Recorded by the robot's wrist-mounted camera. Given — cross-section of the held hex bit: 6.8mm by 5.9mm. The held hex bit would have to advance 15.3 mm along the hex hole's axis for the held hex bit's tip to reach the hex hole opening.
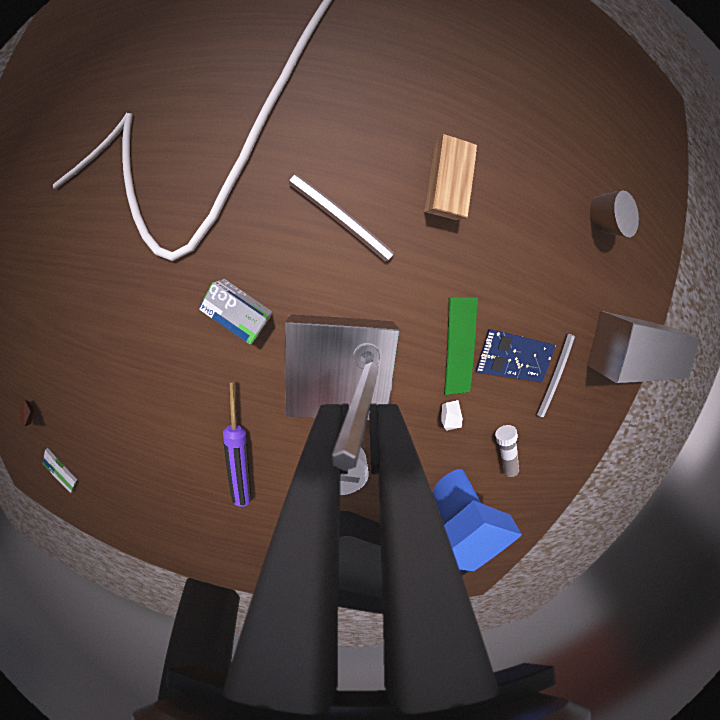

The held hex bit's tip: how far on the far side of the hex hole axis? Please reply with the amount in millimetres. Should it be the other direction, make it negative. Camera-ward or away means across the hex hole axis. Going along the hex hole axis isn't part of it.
-0.3
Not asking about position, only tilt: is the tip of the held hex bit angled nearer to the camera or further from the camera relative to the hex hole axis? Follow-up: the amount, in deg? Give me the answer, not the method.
5.8° further
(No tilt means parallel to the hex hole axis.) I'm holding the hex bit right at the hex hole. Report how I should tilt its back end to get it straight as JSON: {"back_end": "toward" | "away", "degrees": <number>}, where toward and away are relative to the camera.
{"back_end": "away", "degrees": 5.8}
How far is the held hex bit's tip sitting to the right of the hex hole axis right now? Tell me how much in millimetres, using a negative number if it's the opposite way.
+0.6
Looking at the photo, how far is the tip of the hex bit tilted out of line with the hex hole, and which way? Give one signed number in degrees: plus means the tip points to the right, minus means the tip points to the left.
11.8°
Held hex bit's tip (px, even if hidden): [371, 368]
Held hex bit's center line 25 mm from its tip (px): [364, 392]
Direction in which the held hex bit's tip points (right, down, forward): [0.14, -0.32, 0.94]
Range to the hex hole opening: 14.6 cm
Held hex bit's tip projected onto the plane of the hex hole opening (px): [367, 356]
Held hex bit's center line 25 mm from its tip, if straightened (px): [379, 394]
